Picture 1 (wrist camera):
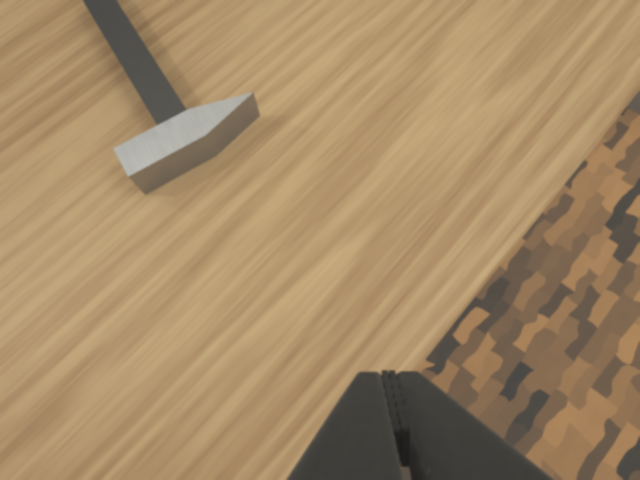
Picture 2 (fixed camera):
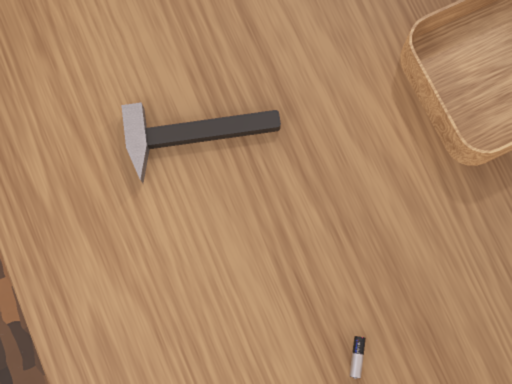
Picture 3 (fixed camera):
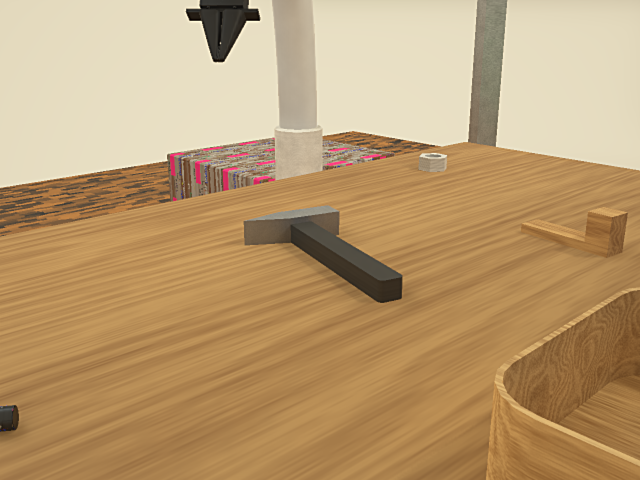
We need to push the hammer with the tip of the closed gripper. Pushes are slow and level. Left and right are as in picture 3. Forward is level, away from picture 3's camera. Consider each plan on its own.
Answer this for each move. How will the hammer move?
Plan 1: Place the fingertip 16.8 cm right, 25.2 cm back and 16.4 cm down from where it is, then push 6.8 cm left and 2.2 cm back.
It slides, and turns clockwise by about 45° (seen from above).
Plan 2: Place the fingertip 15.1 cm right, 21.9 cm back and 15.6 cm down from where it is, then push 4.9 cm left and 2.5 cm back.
It slides, and turns clockwise by about 40° (seen from above).
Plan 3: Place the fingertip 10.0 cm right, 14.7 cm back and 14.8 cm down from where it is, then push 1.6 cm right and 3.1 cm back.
It slides, and turns clockwise by about 15° (seen from above).
